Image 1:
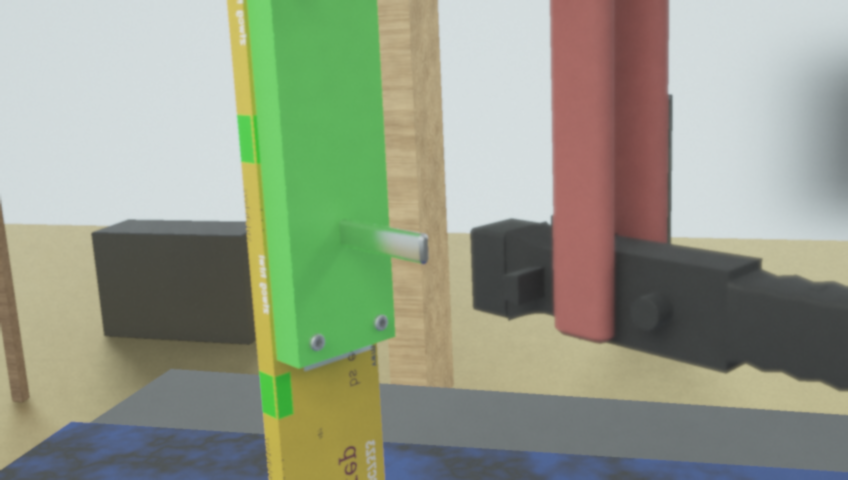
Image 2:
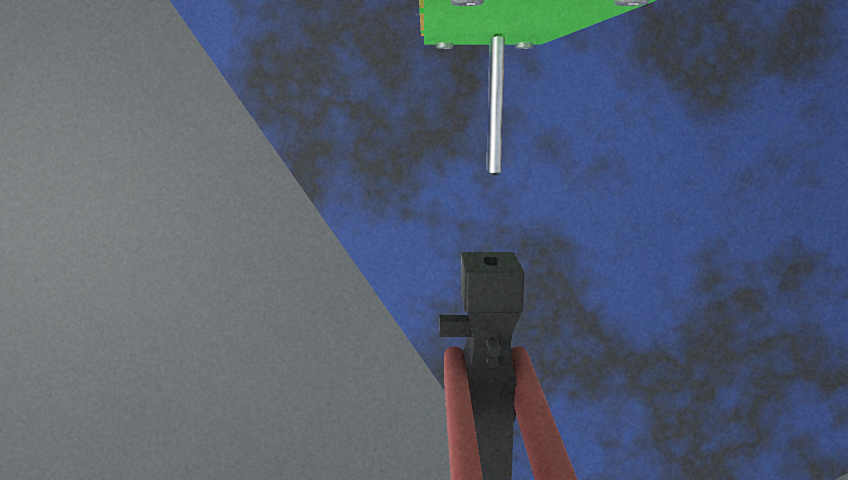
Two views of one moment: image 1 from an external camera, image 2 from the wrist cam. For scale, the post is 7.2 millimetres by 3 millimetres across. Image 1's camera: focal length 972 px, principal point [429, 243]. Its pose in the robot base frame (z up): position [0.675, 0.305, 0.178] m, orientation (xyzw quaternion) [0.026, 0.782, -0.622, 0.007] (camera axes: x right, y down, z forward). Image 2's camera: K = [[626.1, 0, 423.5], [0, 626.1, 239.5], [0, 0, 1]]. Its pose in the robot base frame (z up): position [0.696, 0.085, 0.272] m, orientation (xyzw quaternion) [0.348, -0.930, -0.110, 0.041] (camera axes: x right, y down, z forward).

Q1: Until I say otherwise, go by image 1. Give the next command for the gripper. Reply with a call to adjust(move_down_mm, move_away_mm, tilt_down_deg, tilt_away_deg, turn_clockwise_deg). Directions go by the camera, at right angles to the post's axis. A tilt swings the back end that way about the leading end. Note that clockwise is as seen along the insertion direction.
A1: adjust(0.0, 0.0, 0, 0, 0)
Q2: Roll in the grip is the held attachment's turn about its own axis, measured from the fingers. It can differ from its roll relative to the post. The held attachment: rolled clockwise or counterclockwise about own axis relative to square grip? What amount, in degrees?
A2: 0.0°
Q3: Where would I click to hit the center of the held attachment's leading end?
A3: [492, 263]
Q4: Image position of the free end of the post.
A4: [425, 249]
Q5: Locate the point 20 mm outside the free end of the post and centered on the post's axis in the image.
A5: [489, 262]
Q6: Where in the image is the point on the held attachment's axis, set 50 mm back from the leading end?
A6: [698, 306]
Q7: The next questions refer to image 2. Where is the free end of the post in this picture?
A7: [493, 173]
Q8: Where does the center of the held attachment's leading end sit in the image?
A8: [491, 261]
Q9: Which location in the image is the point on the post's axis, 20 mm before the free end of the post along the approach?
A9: [491, 256]
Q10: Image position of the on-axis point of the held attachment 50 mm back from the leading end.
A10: [486, 447]
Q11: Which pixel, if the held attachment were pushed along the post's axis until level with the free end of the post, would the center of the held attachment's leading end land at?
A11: [493, 173]
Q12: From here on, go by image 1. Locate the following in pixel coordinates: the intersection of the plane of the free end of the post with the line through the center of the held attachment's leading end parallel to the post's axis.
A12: [425, 249]
